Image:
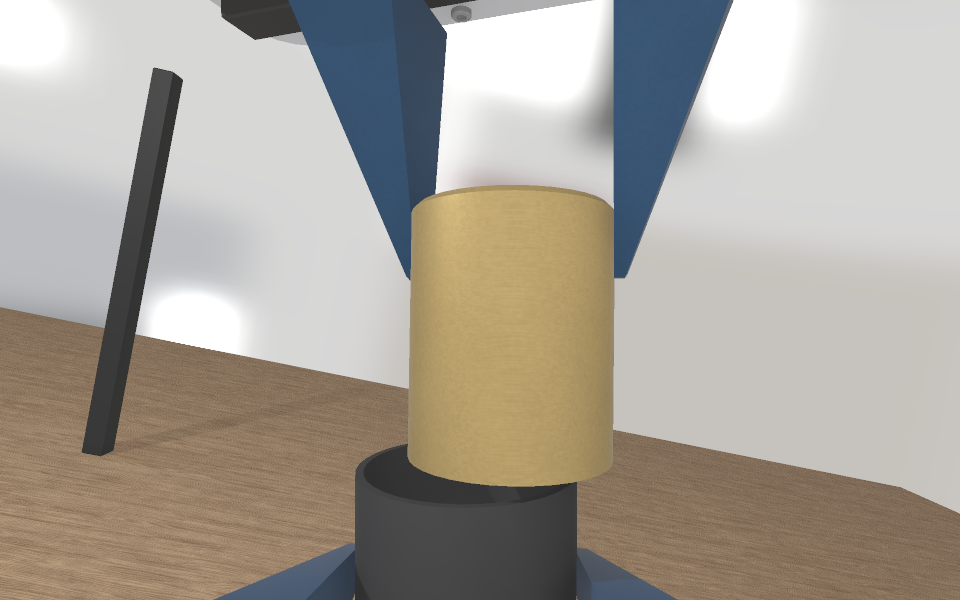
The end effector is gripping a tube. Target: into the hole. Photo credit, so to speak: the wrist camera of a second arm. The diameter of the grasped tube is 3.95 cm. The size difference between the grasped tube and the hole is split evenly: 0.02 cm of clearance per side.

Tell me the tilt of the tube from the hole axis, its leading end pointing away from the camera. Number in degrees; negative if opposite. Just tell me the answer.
-1
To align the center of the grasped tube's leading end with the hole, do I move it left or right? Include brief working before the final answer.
Leading end at [509, 454], hole at [466, 465]
Gap along the axis ≈ 2.3 mm
Pushed straight in, it lands at [509, 465]
Its miss has a component of 42.2 px right
Scale that way ≈ 5.09 px/mm
Offset = 42.2 / 5.09 = 8.3 mm
=> Left
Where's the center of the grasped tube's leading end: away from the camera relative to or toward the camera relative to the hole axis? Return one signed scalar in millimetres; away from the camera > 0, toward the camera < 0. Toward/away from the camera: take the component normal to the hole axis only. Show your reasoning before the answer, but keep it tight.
Leading end at [509, 454], hole at [466, 465]
Gap along the axis ≈ 2.3 mm
Pushed straight in, it lands at [509, 465]
Its miss has a component of 0.0 px toward the camera
Scale that way ≈ 1.57 px/mm
Offset = 0.0 / 1.57 = 0.0 mm
=> 0.0
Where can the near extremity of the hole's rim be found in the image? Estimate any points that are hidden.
[461, 504]
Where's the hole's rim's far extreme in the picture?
[470, 439]
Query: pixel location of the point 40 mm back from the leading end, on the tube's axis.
[511, 250]
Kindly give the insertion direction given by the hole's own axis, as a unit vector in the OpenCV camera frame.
[-0.01, 1.00, 0.01]
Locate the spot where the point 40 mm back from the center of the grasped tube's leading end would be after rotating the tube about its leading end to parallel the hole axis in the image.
[510, 250]
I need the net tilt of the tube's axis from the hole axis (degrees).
2°
